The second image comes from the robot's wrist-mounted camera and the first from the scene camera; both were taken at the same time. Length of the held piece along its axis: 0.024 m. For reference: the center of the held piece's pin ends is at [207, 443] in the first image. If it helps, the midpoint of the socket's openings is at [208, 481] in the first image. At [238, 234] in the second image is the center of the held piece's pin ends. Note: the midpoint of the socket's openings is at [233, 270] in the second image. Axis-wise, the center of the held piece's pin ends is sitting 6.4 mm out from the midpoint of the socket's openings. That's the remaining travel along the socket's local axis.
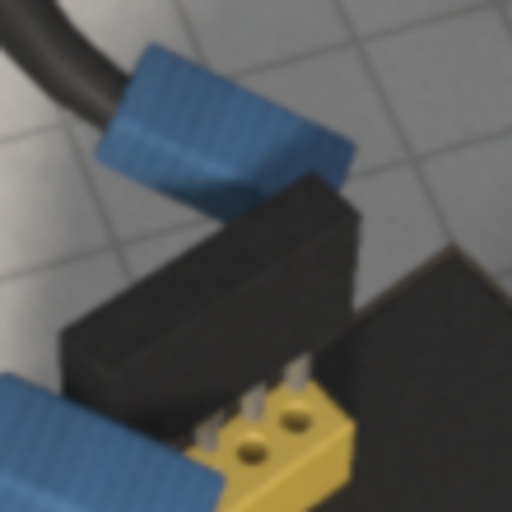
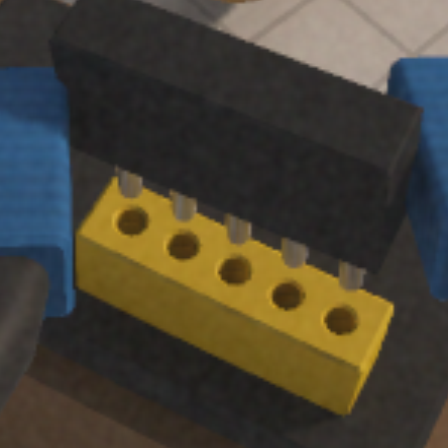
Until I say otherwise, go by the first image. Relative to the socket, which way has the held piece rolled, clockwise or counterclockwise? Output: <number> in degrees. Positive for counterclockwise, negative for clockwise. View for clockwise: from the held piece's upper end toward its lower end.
0

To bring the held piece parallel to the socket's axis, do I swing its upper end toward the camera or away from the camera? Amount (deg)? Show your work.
If it were straight, the held piece would be seen about 30° from end-on
It's seen about 36° from end-on
Its upper end leans 36 - 30 = 6° away from the camera, so its lower end points toward the camera
So: toward, 6°

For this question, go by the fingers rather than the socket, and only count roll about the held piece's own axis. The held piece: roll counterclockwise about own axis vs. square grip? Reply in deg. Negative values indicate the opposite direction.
-31

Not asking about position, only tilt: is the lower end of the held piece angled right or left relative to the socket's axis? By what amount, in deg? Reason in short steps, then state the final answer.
Lower end at [207, 443]
20 mm back along its center line: [212, 297]
If it were straight, that would be at [208, 317]
The difference has a component of 3.1 px right
At about 12.54 px/mm, that's 3.1 / 12.54 = 0.2 mm
Its upper end leans asin(0.2 / 20) = 1° that way, so its lower end points left
So: left, 1°
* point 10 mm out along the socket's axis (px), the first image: [208, 423]
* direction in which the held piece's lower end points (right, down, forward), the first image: [-0.06, 0.58, 0.81]
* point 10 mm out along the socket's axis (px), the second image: [242, 211]
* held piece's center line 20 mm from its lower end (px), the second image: [233, 100]
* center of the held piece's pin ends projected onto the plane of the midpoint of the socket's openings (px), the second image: [233, 271]
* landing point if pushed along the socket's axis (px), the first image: [207, 480]
